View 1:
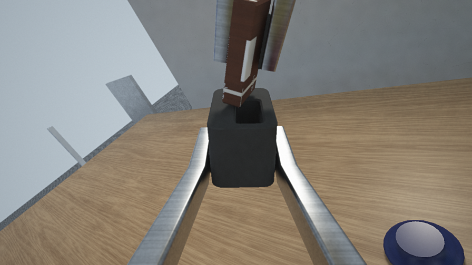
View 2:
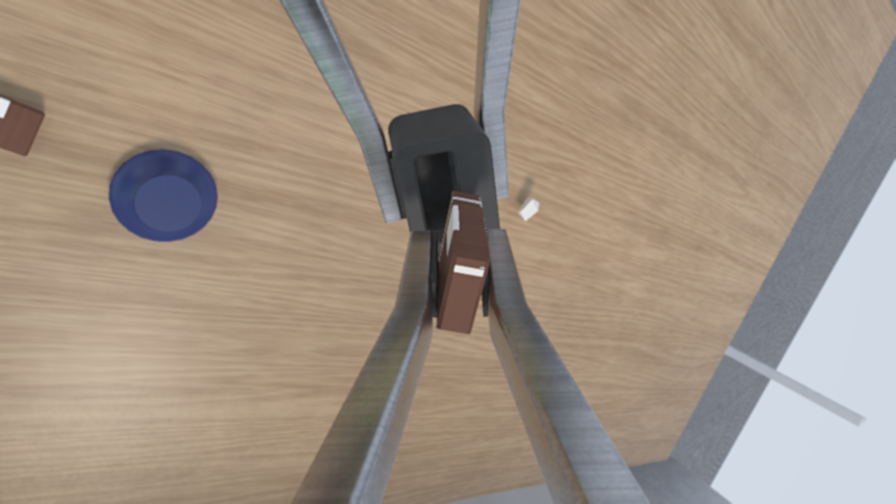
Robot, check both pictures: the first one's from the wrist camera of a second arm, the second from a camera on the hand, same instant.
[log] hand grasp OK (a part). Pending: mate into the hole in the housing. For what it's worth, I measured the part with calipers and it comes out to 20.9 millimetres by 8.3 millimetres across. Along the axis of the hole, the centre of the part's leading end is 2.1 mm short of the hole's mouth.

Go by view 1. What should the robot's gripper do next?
Swing the part's rear end 9 deg left and 6 deg farther from the camera, pivoting on its tip. Roll it 21 deg counterclockwise, as seen from its rear end. Shift the part 0.4 cm right and 1.0 cm closer to the camera. Then slide it straight in.
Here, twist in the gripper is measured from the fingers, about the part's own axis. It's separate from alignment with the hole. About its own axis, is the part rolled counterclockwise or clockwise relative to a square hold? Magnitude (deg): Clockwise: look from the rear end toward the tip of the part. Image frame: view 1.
13 deg clockwise
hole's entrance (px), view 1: (248, 109)
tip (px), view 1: (239, 96)
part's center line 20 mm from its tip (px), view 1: (245, 53)
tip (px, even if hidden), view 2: (459, 225)
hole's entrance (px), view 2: (439, 193)
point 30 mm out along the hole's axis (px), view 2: (458, 245)
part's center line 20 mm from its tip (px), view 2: (460, 255)
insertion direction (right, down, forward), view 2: [-0.16, -0.51, 0.84]
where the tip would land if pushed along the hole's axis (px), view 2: (457, 221)
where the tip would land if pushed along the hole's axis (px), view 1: (239, 100)
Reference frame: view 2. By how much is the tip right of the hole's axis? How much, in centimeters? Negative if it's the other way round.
+0.2
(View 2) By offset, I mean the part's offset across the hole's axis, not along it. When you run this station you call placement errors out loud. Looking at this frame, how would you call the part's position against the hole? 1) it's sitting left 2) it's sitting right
2
